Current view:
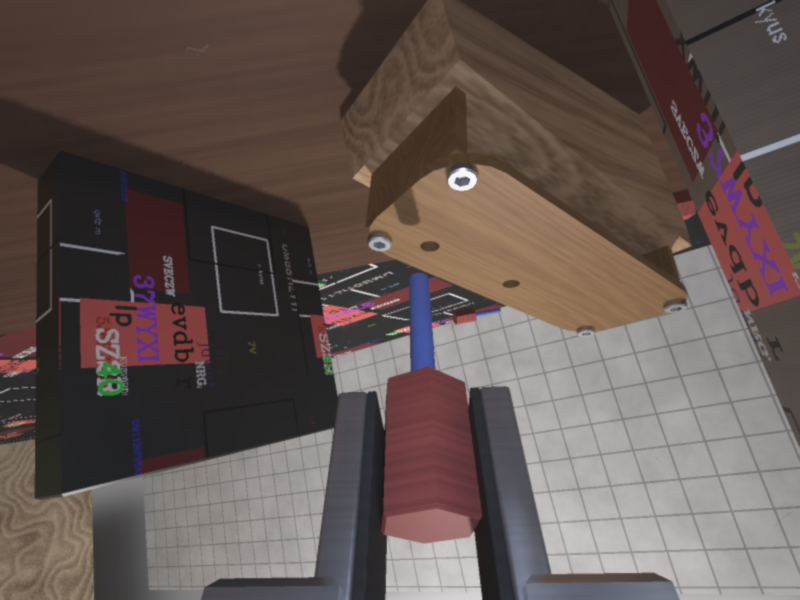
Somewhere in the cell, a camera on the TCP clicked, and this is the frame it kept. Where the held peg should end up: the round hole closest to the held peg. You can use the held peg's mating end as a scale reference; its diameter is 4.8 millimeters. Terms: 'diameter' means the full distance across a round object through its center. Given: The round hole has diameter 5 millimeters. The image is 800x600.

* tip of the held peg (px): (418, 279)
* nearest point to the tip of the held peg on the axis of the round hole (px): (428, 287)
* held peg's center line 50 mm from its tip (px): (428, 499)

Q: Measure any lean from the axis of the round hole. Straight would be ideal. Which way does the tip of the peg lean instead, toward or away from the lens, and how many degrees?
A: Away from the lens, 21°

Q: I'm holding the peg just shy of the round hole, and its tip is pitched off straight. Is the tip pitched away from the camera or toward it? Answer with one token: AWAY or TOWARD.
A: AWAY
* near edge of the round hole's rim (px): (430, 241)
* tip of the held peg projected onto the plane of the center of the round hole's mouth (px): (420, 238)

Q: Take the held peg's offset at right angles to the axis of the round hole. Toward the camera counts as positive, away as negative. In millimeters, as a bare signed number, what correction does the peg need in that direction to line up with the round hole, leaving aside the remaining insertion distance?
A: -3.7
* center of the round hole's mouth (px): (429, 246)

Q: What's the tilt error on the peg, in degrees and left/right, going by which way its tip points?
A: 4° left
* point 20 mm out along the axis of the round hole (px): (427, 317)
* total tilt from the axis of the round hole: 21 degrees
